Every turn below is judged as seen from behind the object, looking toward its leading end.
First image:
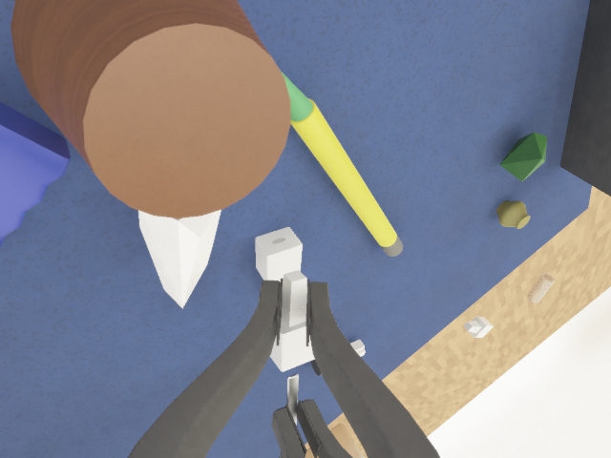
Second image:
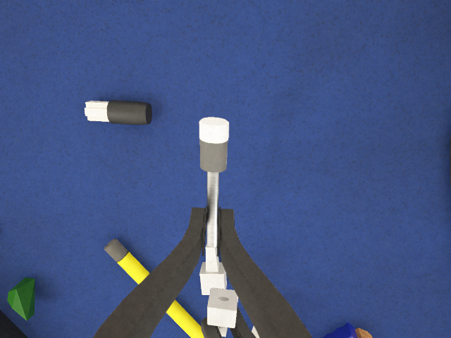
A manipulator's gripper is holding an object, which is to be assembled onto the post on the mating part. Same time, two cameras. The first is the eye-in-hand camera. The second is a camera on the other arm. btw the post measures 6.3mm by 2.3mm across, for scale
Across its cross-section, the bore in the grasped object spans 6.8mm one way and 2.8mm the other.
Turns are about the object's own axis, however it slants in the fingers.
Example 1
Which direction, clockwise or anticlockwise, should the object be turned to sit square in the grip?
Clockwise
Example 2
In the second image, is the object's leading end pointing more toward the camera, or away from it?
Toward
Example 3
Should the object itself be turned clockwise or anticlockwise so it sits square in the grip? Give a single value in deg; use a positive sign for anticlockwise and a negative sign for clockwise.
-31
